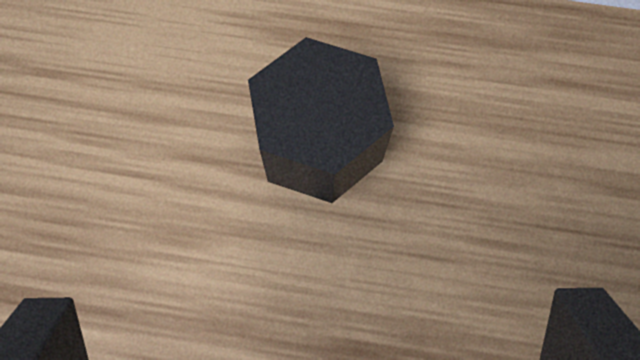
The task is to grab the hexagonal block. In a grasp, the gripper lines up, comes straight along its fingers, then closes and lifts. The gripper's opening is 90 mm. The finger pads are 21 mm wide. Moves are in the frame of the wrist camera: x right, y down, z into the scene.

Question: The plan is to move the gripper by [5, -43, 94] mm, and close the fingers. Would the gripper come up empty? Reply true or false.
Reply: true

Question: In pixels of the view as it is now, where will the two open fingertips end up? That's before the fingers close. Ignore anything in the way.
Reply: [209, 148] and [454, 144]

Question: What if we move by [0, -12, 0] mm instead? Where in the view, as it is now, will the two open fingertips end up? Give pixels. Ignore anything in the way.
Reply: [83, 277] and [545, 269]

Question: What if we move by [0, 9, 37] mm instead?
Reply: [144, 333] and [487, 327]
